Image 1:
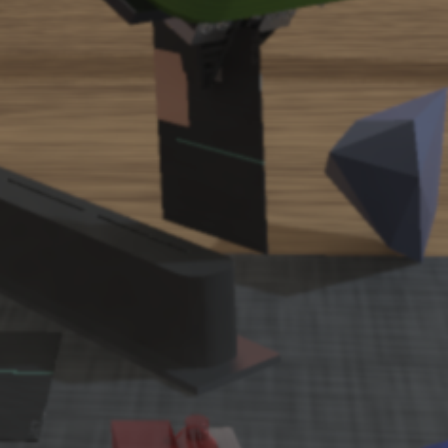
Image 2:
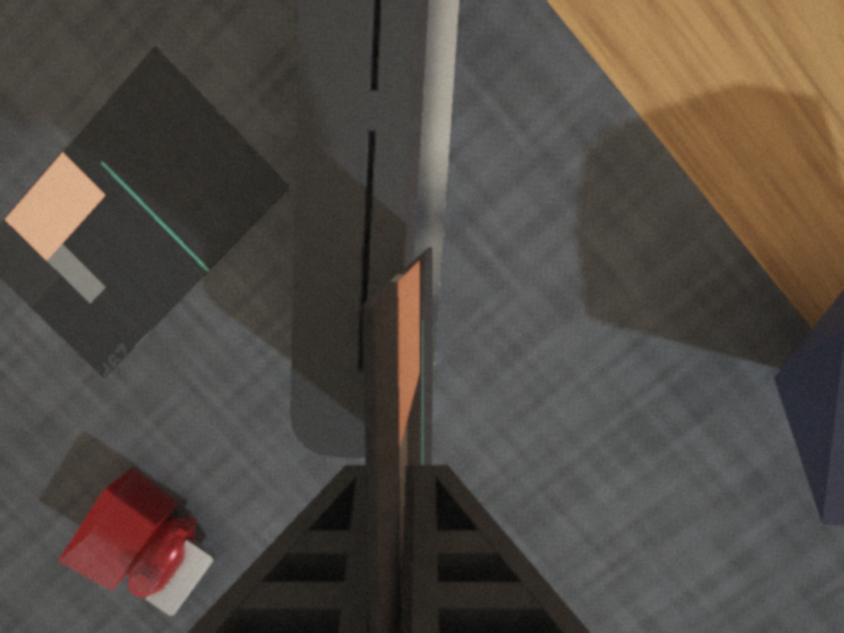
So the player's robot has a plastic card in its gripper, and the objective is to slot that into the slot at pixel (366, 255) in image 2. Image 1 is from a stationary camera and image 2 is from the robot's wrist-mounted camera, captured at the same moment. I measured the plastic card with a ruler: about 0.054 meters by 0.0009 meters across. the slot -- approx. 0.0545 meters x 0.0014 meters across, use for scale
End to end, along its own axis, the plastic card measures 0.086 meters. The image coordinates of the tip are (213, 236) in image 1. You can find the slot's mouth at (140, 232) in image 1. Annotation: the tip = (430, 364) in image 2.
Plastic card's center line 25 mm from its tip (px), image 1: (210, 174)
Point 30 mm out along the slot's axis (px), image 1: (136, 159)
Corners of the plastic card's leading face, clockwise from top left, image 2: (428, 253), (432, 253), (432, 468), (428, 468)
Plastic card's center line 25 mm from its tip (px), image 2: (423, 399)
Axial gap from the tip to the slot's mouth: 0.0008 m
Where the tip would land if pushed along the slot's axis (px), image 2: (430, 363)
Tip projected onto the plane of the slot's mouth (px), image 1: (213, 238)
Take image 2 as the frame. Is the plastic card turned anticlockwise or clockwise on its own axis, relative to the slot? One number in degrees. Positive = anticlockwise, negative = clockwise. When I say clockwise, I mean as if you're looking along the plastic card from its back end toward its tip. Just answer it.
+3.5
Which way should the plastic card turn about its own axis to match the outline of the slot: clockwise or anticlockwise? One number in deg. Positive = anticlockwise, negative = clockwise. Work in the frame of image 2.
-3.5
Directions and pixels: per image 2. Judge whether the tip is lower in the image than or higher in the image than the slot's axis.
Lower
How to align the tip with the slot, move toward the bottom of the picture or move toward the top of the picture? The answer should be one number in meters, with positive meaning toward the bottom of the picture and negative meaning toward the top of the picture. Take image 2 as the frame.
-0.0249
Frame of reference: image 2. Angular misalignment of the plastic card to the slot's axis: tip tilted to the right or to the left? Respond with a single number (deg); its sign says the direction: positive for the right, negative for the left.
+0.2
